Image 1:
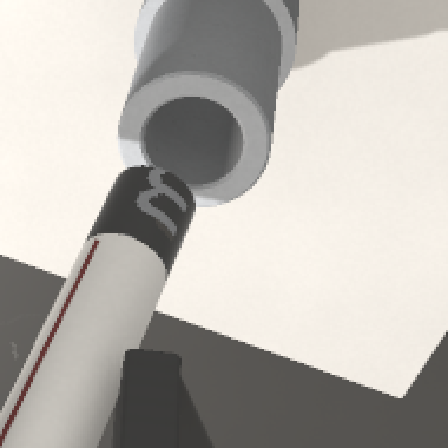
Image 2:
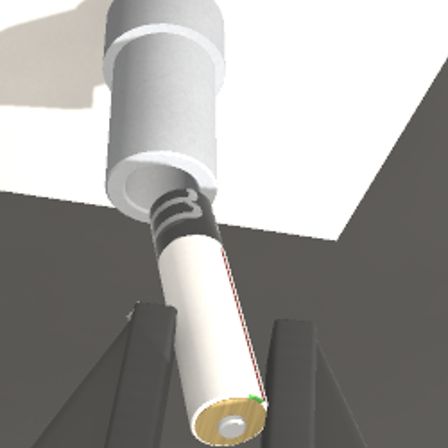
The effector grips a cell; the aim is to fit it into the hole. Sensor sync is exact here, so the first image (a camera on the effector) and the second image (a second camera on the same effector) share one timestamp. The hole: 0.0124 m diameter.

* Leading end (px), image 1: [155, 196]
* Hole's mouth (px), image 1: [193, 143]
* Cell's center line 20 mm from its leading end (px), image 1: [100, 316]
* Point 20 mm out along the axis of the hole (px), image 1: [174, 230]
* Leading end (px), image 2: [180, 213]
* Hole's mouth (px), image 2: [161, 191]
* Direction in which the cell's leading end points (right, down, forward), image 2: [-0.19, -0.67, 0.72]
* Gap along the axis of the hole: 8 mm
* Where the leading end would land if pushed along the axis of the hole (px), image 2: [181, 177]
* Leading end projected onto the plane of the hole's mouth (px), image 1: [162, 164]
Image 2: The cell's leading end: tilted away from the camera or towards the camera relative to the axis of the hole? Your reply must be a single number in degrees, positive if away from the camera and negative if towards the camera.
13
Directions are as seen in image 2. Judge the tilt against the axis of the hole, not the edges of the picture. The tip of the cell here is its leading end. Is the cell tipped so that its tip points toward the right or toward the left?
Its tip points toward the left.
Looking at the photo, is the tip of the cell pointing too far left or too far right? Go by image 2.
It's pointing too far left.
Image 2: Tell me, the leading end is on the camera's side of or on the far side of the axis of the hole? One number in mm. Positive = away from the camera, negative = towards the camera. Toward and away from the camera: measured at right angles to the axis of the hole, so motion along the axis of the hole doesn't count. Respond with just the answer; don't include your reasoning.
-4
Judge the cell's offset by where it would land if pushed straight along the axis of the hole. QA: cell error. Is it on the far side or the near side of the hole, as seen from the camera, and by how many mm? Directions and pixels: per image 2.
Near side, 4 mm
